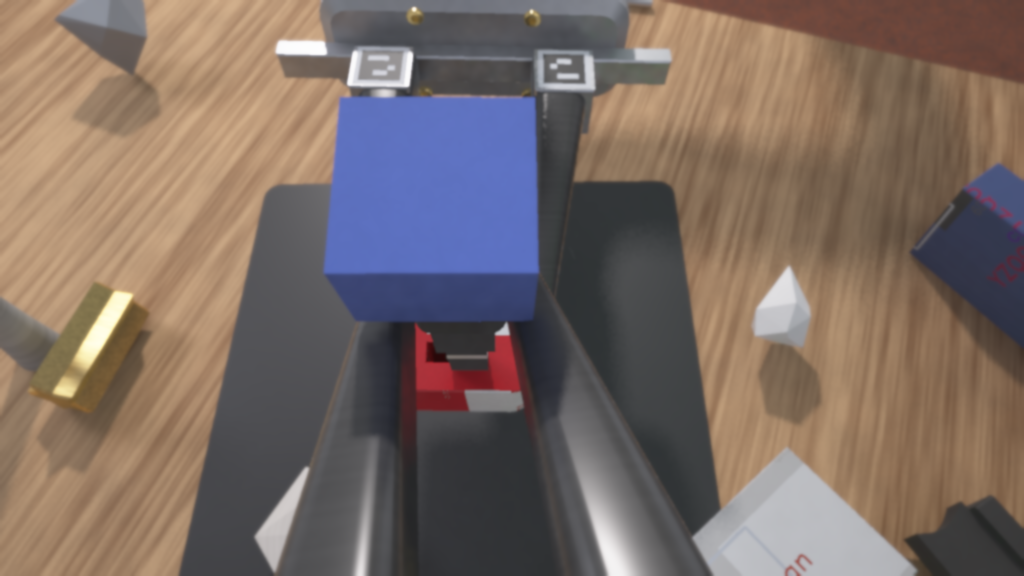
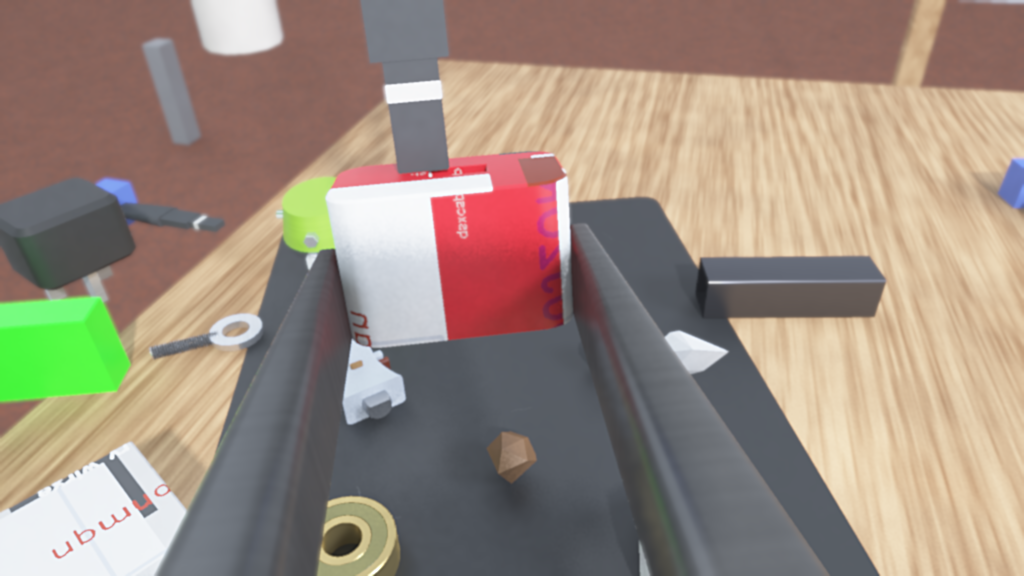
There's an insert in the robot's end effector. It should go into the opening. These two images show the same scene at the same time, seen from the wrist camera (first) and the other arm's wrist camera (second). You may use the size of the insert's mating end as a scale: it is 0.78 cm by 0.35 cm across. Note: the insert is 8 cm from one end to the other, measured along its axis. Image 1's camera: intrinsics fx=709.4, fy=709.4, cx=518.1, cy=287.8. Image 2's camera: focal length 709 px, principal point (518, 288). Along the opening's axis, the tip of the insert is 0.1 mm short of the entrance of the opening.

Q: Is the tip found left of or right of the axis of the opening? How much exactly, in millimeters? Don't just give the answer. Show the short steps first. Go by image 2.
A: Tip at (424, 168), opening at (457, 170)
Gap along the axis ≈ 0.1 mm
Pushed straight in, it lands at (424, 169)
Its miss has a component of 32.7 px left
Scale that way ≈ 6.62 px/mm
Offset = 32.7 / 6.62 = 4.9 mm
=> 4.9 mm left
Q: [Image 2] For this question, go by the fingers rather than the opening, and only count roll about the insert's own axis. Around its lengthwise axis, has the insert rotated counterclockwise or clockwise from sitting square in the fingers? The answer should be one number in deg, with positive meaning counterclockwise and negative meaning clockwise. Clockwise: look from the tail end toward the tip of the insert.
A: -8
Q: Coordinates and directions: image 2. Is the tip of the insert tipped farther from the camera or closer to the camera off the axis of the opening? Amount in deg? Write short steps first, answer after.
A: If it were straight, the insert would be seen about 76° from end-on
It's seen about 76° from end-on
Its tail end leans 76 - 76 = 0°
=> 0 deg
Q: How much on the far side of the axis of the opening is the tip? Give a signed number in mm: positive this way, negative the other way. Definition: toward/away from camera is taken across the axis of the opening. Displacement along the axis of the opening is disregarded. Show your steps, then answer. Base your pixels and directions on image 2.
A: Image 2: tip at (424, 168), opening at (457, 170)
Image 1: tip at (470, 362), opening at (447, 352)
Let g be the gap along the axis, d the offset away from image 2's camera, and s the offset to the right in image 2
s ≈ -4.9 mm
In image 2 it looks 0.7 mm out along the axis: 0.97 g + 0.25 d + 0.01 s = 0.7
In image 1 it looks -3.5 mm out along the axis: 0.27 g - 0.92 d + 0.28 s = -3.5
Solving: g = 0.2 mm, d = 2.4 mm
=> +2.4
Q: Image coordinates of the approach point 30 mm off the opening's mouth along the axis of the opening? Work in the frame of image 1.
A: (433, 308)
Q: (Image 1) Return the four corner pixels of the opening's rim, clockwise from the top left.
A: (427, 341), (468, 342), (467, 363), (425, 362)
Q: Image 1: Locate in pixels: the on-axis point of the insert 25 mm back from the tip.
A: (463, 329)
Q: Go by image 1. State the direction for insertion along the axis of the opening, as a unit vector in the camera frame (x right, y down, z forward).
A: [-0.02, 0.34, 0.94]
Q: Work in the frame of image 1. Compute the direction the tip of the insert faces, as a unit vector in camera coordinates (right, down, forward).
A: [-0.02, 0.34, 0.94]
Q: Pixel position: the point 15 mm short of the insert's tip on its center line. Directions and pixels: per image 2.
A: (411, 66)
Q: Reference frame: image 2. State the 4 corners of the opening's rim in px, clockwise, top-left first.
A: (428, 169), (485, 163), (487, 171), (427, 176)
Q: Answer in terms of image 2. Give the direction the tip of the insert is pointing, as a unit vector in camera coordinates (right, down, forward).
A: [0.07, 0.91, 0.41]
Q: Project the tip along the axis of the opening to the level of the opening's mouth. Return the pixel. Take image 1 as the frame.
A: (470, 362)
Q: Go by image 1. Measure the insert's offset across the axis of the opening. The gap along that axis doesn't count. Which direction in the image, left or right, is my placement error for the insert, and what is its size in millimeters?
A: Right, 5.0 mm
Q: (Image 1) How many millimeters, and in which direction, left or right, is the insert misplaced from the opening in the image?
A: 5.0 mm, right
